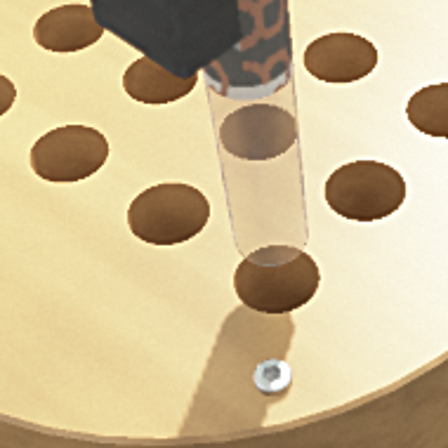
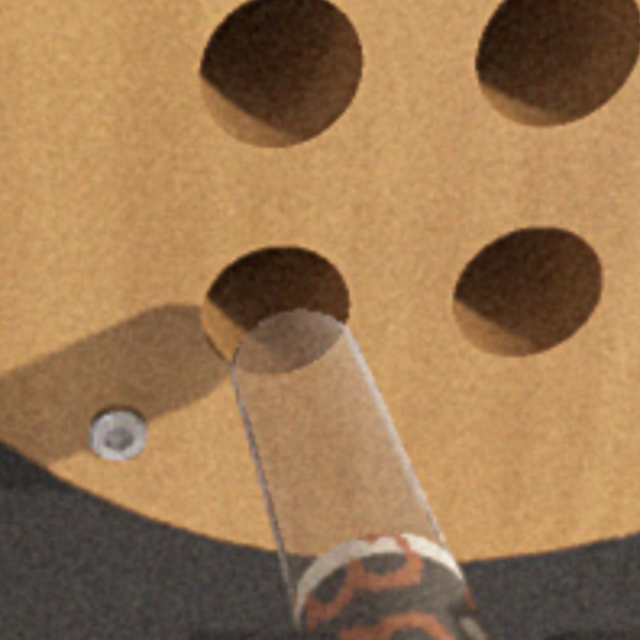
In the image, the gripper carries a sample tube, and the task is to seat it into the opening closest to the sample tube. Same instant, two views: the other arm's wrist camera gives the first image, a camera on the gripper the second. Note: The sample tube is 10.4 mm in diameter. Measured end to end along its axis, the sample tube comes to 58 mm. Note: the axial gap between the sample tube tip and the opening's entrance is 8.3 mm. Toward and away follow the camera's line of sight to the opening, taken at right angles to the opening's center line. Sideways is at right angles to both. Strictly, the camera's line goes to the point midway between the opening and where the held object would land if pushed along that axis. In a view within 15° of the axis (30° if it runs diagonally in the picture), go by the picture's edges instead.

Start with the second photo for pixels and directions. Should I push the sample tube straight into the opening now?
Yes. It's lined up and straight, so push it straight in.
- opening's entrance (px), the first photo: (276, 278)
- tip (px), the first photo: (271, 239)
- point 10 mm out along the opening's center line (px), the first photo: (270, 231)
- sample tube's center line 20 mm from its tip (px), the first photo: (256, 128)
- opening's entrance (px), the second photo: (275, 311)
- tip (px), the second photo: (293, 361)
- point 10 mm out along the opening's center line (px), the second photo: (296, 372)
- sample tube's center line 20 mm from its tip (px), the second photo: (346, 512)
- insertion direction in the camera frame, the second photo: [-0.01, -0.52, 0.85]
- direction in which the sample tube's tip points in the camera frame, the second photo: [-0.01, -0.52, 0.85]
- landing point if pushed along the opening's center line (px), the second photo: (275, 311)
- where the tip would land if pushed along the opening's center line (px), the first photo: (276, 278)
